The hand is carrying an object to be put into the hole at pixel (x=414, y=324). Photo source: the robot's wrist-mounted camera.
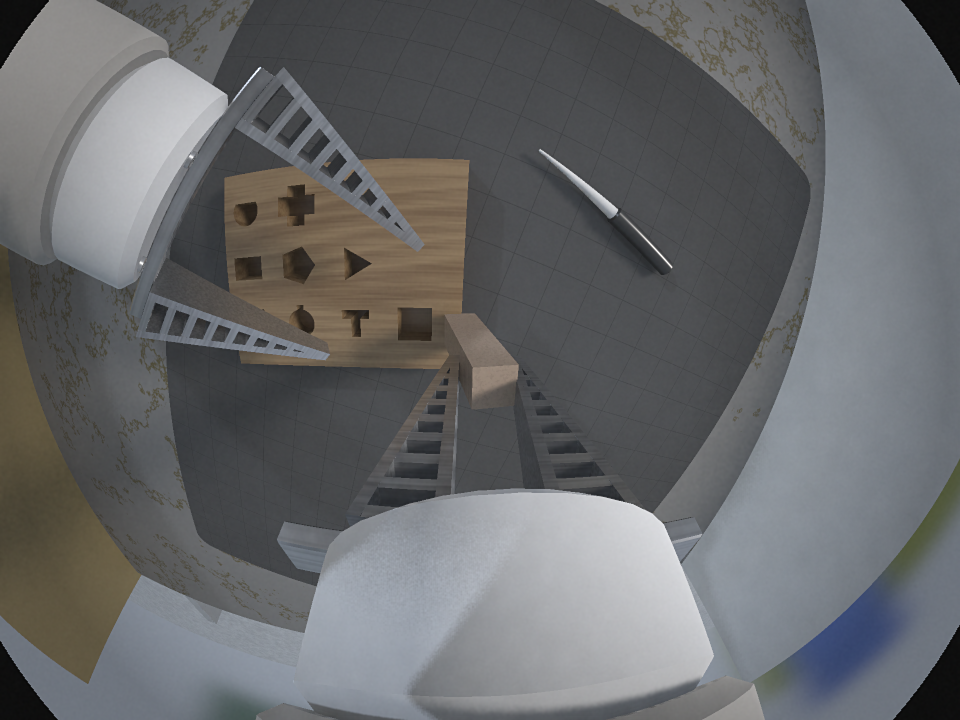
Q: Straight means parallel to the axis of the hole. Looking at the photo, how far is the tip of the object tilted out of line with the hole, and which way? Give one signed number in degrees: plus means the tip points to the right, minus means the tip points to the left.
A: -8°
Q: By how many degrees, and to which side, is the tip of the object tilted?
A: 8° to the left
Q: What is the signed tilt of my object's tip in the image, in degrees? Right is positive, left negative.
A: -8°
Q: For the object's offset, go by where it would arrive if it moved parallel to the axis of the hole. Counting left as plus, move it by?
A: 22.8 mm
